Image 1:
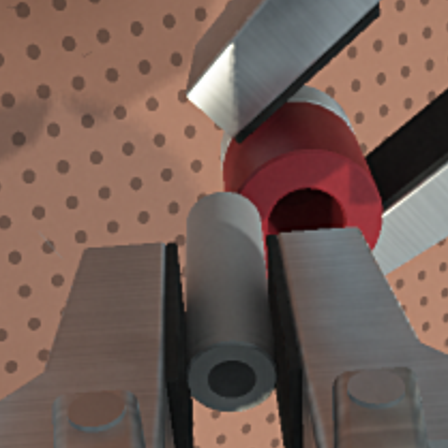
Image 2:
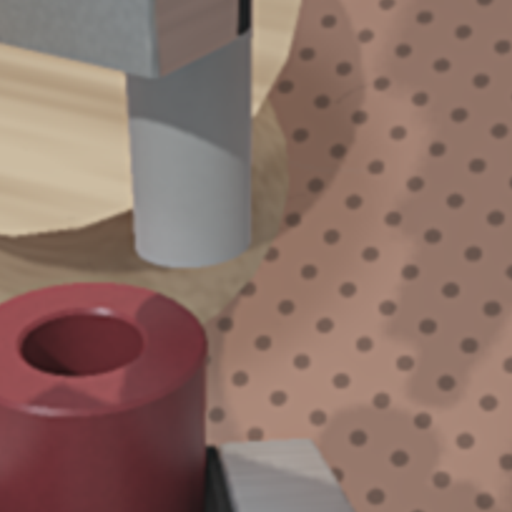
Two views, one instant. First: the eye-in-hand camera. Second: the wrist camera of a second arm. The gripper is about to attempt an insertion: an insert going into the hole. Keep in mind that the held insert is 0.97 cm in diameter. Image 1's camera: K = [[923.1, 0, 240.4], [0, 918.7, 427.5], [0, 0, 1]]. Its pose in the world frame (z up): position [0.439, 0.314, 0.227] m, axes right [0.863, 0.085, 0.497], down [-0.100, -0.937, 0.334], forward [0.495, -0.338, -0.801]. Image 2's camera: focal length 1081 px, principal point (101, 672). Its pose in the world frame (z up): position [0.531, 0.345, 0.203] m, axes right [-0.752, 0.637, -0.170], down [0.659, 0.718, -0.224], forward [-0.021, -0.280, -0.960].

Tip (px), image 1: (223, 225)
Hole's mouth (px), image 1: (306, 225)
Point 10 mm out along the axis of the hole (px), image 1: (314, 260)
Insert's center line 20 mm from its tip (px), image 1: (228, 315)
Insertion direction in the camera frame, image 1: [-0.06, -0.63, 0.78]
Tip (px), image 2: (193, 242)
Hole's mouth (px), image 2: (81, 340)
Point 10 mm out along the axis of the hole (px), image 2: (73, 223)
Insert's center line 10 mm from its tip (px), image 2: (189, 115)
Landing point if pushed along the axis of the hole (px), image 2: (192, 296)
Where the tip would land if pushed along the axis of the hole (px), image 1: (222, 209)

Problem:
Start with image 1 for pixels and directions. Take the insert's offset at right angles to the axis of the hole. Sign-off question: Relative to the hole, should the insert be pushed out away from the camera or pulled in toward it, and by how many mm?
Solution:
Out away from the camera, 5 mm

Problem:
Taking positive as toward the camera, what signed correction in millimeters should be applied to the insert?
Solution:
-5 mm

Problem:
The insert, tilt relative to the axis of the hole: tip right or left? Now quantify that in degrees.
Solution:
2 degrees right

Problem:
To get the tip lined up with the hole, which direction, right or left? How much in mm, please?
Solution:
11 mm right

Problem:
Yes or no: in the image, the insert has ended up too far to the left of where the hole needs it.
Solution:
Yes

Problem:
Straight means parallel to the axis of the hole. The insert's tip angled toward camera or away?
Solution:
toward

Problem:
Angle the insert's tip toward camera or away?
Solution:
away
